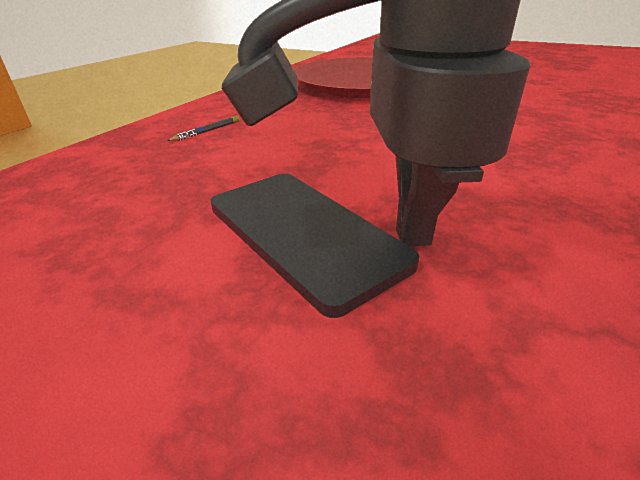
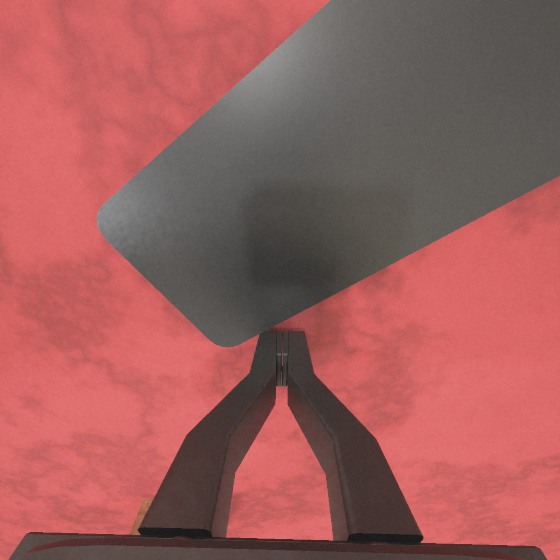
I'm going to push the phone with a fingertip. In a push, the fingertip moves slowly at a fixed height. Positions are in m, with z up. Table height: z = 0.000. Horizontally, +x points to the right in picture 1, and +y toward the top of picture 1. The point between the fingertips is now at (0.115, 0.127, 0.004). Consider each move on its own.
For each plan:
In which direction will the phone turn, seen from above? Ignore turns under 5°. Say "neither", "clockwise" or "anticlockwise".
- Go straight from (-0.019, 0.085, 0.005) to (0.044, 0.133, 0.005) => anticlockwise
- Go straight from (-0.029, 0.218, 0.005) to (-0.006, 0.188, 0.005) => neither
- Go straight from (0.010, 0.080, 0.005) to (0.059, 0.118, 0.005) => anticlockwise
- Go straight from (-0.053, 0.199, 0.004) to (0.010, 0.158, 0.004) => neither
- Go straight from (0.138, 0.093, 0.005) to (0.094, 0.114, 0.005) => neither
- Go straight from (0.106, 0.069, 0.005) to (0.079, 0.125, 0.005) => anticlockwise
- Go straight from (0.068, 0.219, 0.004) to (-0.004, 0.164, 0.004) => anticlockwise
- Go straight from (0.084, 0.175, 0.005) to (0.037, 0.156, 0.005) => anticlockwise
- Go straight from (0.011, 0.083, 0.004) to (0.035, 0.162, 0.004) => clockwise
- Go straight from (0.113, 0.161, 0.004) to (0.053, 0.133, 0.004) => clockwise
